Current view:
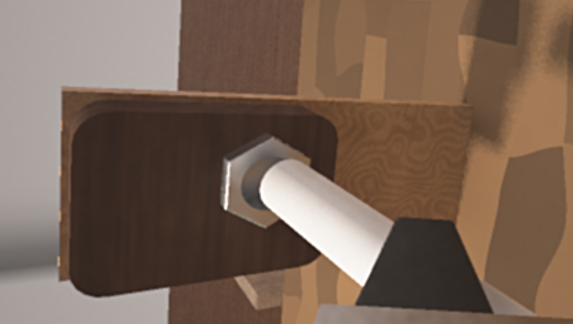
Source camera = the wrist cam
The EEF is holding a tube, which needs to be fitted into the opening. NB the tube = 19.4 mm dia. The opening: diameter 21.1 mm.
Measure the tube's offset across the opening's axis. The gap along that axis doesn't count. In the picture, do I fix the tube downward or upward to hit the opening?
Fix it downward in the picture.
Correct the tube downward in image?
Yes
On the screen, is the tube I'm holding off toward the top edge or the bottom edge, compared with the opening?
top
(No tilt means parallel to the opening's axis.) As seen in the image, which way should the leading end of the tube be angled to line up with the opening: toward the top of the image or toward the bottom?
bottom
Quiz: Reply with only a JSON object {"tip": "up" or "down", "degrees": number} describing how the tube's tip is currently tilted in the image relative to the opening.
{"tip": "up", "degrees": 5}
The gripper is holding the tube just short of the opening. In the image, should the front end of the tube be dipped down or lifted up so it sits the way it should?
down
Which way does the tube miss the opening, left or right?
right
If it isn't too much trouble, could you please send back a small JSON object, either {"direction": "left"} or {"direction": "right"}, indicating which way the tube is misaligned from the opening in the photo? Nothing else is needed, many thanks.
{"direction": "right"}
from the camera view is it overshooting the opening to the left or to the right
to the right
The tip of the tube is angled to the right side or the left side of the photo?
It is angled to the left side.
